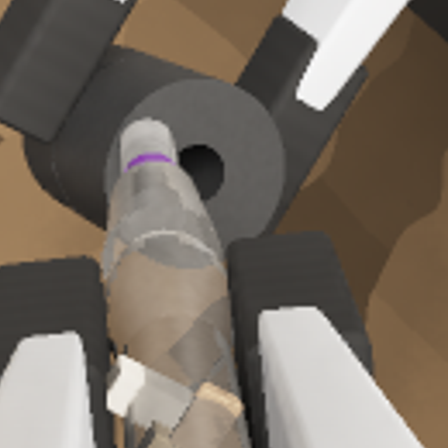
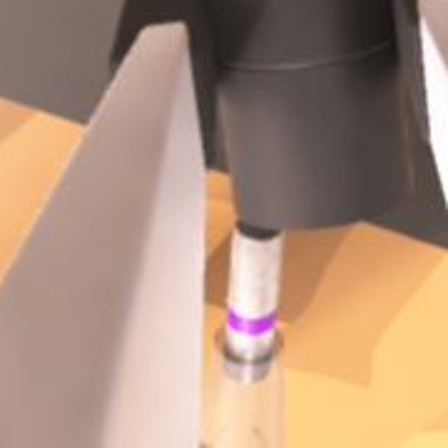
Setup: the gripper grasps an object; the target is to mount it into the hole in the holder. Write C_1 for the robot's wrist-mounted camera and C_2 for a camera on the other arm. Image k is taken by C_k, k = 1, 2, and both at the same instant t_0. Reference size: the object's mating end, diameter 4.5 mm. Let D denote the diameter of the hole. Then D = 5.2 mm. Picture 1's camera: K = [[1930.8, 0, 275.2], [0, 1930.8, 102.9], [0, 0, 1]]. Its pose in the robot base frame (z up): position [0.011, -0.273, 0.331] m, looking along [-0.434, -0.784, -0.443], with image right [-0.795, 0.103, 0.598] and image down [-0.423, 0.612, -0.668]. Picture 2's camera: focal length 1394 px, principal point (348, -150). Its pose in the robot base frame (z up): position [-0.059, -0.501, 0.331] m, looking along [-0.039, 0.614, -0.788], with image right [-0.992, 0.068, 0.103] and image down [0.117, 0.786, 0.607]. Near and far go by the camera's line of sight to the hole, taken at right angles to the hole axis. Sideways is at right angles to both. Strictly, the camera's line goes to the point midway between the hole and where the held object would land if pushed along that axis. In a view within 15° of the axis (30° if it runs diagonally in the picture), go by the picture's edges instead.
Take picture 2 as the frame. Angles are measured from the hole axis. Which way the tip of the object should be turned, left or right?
It should be turned to the left.
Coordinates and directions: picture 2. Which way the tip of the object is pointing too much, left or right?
It points too much to the right.
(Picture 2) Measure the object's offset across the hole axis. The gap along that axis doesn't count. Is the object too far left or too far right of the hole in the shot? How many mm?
Left, 6 mm
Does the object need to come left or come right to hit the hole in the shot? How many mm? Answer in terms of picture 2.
Right, 6 mm
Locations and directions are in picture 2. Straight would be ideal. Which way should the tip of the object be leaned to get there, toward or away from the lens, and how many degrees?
Away from the lens, 17.2°
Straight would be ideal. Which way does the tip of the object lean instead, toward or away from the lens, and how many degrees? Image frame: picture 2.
Toward the lens, 17.2°
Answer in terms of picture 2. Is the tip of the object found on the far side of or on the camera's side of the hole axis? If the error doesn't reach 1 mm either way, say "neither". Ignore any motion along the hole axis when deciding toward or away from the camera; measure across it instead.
neither
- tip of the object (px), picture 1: (146, 144)
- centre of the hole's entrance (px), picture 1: (196, 174)
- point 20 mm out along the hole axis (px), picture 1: (296, 222)
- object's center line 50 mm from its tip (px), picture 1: (184, 430)
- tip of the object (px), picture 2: (259, 226)
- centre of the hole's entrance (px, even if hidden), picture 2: (324, 196)
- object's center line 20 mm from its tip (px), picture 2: (243, 400)
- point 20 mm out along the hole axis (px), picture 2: (349, 407)
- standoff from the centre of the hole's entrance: 2 mm
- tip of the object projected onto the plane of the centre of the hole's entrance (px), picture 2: (256, 206)
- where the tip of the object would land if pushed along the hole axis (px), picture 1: (139, 140)
